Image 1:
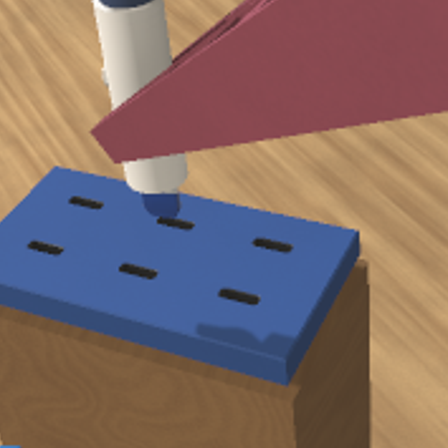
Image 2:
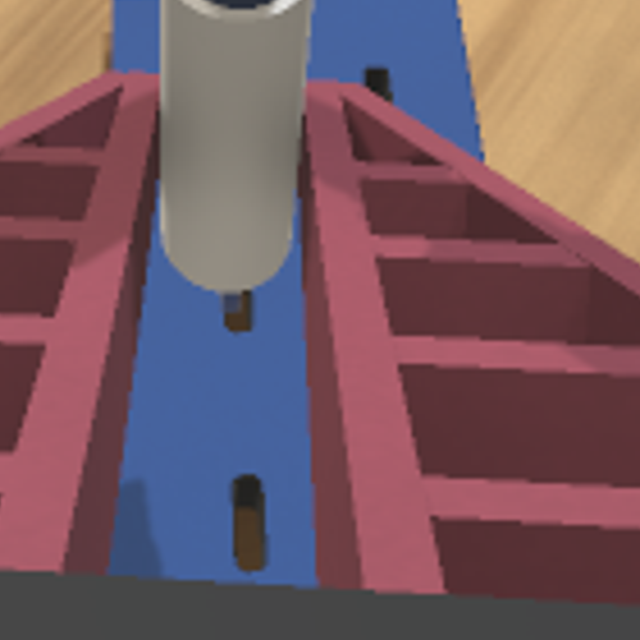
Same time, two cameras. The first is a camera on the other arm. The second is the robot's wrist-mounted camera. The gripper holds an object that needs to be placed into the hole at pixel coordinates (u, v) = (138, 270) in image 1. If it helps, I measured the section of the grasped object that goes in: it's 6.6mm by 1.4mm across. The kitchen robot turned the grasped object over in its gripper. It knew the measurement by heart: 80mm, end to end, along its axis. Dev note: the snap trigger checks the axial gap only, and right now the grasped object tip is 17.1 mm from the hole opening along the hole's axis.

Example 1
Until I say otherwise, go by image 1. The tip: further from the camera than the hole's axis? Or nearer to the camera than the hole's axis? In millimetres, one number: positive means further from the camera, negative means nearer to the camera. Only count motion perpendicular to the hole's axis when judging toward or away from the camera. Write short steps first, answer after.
Image 1: tip at (163, 215), hole at (138, 270)
Image 2: tip at (224, 286), hole at (237, 292)
Let g be the gap along the axis, d the offset away from image 1's camera, and s the offset to the right in image 1
s ≈ 6.2 mm
In image 1 it looks 8.6 mm out along the axis: 0.76 g + 0.65 d - 0.01 s = 8.6
In image 2 it looks -1.1 mm across the axis (right is positive): 0.76 d + 0.65 s = -1.1
Solving: g = 17.2 mm, d = -6.8 mm
Final answer: -6.8
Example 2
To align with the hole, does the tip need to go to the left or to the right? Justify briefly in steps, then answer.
Tip at (163, 215), hole at (138, 270)
Gap along the axis ≈ 17.1 mm
Pushed straight in, it lands at (175, 288)
Its miss has a component of 33.8 px to the right
Scale that way ≈ 5.42 px/mm
Offset = 33.8 / 5.42 = 6.2 mm
Final answer: left
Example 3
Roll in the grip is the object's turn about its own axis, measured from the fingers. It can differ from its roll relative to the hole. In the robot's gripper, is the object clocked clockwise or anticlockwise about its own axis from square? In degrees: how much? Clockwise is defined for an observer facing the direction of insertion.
anticlockwise, 12°
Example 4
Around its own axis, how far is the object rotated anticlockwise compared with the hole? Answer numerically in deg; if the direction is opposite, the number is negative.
+7
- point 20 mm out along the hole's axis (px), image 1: (122, 185)
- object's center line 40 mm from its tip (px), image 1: (129, 6)
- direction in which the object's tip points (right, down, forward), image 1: [0.10, 0.79, 0.60]
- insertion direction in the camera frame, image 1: [0.10, 0.79, 0.60]
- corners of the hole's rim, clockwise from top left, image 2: (223, 255), (248, 254), (252, 330), (226, 330)
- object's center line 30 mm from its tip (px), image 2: (233, 64)
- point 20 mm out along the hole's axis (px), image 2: (243, 170)
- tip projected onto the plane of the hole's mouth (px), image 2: (219, 386)
